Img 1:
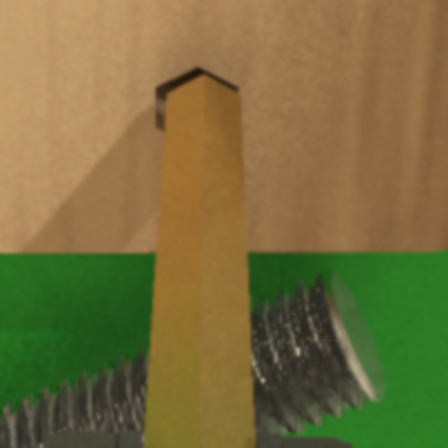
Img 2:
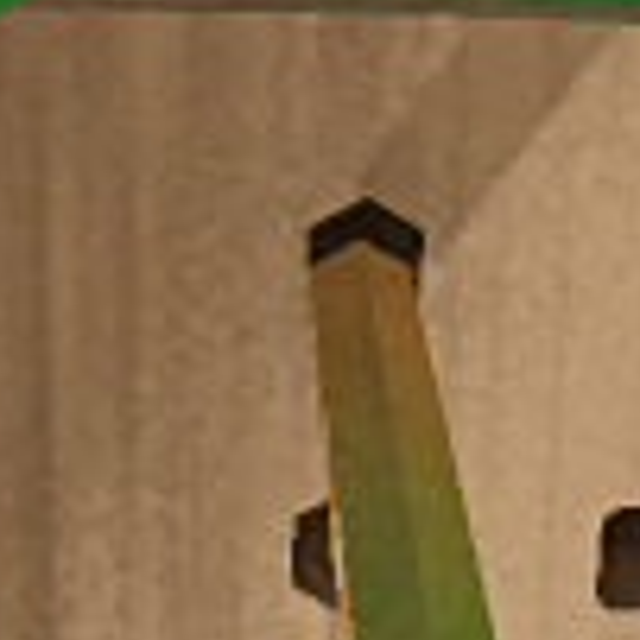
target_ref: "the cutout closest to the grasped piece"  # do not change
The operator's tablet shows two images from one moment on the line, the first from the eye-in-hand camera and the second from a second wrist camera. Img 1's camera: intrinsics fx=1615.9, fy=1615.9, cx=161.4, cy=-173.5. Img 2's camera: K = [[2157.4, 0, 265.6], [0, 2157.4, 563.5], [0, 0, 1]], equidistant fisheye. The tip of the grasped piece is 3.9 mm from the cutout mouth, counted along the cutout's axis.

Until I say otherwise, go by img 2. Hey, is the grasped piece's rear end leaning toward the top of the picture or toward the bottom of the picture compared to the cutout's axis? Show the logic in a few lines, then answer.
Leading end at [358, 291]
50 mm back along its center line: [404, 565]
If it were straight, that would be at [362, 454]
The difference has a component of 113.7 px toward the bottom of the picture
At about 14.05 px/mm, that's 113.7 / 14.05 = 8.1 mm
Its rear end leans asin(8.1 / 50) = 9° that way, so its leading end points toward the top of the picture
So: Down

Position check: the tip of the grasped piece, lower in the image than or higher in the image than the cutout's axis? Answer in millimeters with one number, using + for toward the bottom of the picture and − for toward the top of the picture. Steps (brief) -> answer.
Leading end at [358, 291], cutout at [365, 261]
Gap along the axis ≈ 3.9 mm
Pushed straight in, it lands at [357, 282]
Its miss has a component of 21.4 px toward the bottom of the picture
Scale that way ≈ 10.76 px/mm
Offset = 21.4 / 10.76 = 2.0 mm
So: 2.0

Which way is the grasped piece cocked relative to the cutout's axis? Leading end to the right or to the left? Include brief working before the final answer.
Leading end at [358, 291]
50 mm back along its center line: [404, 565]
If it were straight, that would be at [362, 454]
The difference has a component of 44.1 px to the right
At about 14.8 px/mm, that's 44.1 / 14.8 = 3.0 mm
Its rear end leans asin(3.0 / 50) = 3° that way, so its leading end points to the left
So: Left
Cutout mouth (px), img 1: [196, 107]
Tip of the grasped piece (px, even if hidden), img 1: [203, 111]
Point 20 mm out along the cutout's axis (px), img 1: [205, 206]
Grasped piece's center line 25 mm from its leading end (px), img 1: [202, 209]
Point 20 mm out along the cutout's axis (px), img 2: [367, 310]
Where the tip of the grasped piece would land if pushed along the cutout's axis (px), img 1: [202, 93]
